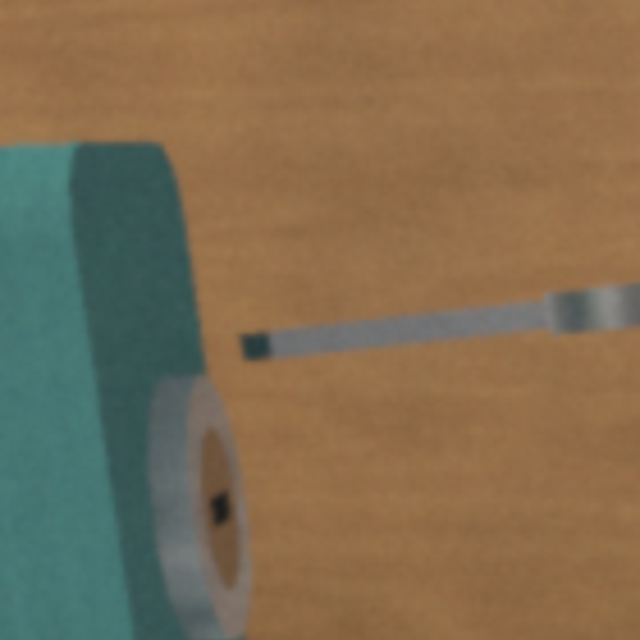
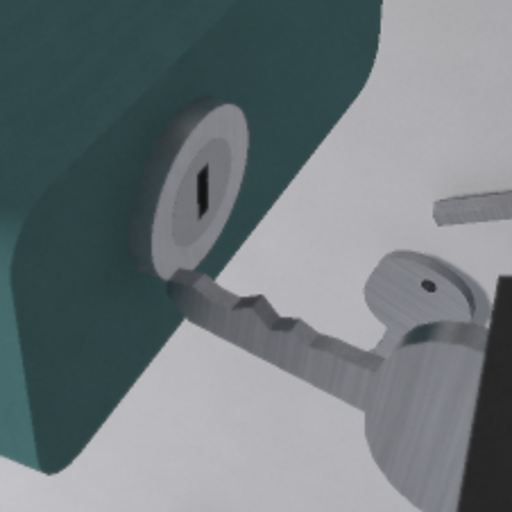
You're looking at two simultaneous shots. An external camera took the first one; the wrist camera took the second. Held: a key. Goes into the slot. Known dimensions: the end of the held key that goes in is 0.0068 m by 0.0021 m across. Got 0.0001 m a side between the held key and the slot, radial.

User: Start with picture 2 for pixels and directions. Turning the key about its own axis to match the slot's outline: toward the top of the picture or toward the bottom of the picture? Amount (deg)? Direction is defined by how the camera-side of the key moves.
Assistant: 1.6° down
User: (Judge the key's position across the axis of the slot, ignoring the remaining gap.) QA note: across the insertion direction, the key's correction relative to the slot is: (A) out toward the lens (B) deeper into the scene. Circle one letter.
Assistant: B
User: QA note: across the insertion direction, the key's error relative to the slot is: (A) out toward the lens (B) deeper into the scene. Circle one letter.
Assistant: A
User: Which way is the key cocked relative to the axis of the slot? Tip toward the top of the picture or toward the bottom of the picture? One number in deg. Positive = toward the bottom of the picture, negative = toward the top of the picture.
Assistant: -6.5
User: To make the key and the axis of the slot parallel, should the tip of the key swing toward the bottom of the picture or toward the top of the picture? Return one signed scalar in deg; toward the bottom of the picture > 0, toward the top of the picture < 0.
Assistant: 6.5
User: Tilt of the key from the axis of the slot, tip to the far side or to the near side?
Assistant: Near side
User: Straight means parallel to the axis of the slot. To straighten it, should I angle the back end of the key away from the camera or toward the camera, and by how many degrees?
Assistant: Toward the camera, 1.9 degrees
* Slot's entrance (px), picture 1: (220, 508)
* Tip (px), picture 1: (245, 347)
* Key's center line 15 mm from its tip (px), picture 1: (437, 326)
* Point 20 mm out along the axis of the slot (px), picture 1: (479, 494)
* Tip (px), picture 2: (172, 280)
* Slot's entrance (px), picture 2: (202, 192)
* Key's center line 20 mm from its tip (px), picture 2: (339, 365)
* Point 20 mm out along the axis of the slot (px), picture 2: (365, 248)
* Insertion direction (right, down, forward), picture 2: [-0.94, -0.29, 0.19]
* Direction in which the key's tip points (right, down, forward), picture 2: [-0.90, -0.40, 0.18]
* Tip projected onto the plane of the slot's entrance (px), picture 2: (141, 269)
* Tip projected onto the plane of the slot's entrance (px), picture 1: (195, 350)
